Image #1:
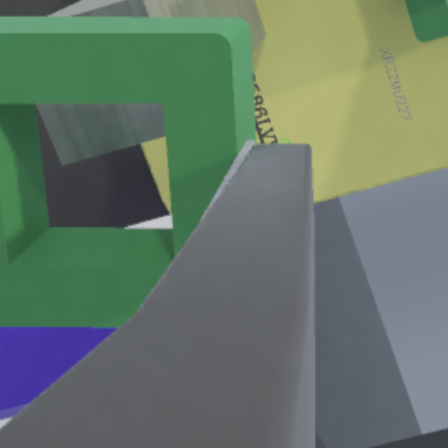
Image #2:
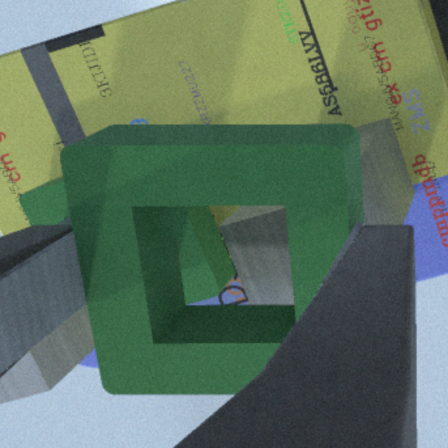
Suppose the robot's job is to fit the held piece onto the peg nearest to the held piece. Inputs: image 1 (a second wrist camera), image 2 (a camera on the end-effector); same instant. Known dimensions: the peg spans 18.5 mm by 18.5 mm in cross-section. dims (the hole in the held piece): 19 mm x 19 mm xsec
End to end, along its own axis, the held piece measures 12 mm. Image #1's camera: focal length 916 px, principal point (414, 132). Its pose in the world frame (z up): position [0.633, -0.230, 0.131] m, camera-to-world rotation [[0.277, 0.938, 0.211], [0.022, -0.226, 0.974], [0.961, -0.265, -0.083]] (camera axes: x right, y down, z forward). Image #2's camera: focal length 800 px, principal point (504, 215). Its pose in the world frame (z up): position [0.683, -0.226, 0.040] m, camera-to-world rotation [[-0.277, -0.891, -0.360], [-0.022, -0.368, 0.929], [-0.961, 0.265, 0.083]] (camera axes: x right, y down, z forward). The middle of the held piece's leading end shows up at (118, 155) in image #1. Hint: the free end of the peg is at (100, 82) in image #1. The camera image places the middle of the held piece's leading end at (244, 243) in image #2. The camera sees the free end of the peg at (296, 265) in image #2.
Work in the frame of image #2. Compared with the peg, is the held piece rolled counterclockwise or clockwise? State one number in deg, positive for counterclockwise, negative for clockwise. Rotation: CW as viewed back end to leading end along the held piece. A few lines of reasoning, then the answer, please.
Across its leading end, its midline runs from (122, 243) to (366, 243)
Matched to the peg, that would run from (132, 275) to (359, 211)
So it's rolled about 16° clockwise
Answer: -16
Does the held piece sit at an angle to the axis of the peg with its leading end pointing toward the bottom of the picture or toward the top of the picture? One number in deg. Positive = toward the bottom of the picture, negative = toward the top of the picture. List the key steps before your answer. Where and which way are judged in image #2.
Leading end at (244, 243)
10 mm back along its center line: (221, 271)
If it were straight, that would be at (220, 269)
The difference has a component of 2.2 px toward the bottom of the picture
At about 7.26 px/mm, that's 2.2 / 7.26 = 0.3 mm
Its back end leans asin(0.3 / 10) = 2° that way, so its leading end points toward the top of the picture
Answer: -2
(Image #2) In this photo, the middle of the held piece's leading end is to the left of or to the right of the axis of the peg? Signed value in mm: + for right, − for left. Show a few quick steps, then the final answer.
Leading end at (244, 243), peg at (296, 265)
Gap along the axis ≈ 9.3 mm
Pushed straight on, it lands at (263, 223)
Its miss has a component of 29.3 px left
Scale that way ≈ 6.49 px/mm
Offset = 29.3 / 6.49 = 4.5 mm
Answer: -4.5
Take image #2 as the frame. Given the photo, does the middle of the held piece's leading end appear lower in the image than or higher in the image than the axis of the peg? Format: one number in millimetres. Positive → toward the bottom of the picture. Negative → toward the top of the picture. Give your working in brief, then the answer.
Leading end at (244, 243), peg at (296, 265)
Gap along the axis ≈ 9.3 mm
Pushed straight on, it lands at (263, 223)
Its miss has a component of 42.6 px toward the top of the picture
Scale that way ≈ 6.16 px/mm
Offset = 42.6 / 6.16 = 6.9 mm
Answer: -6.9
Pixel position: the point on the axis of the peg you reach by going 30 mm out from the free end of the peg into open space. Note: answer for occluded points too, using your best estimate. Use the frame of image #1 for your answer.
(1, 156)
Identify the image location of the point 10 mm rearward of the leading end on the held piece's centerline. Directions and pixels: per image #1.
(89, 181)
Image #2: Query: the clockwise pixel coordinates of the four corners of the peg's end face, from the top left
(218, 226), (332, 194), (372, 303), (262, 333)
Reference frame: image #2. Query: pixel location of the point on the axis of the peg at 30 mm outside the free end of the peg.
(234, 355)
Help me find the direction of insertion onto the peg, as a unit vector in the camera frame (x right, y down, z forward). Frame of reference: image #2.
[0.00, -0.30, 0.95]
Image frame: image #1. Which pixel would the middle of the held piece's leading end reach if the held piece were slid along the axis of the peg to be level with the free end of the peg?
(139, 133)
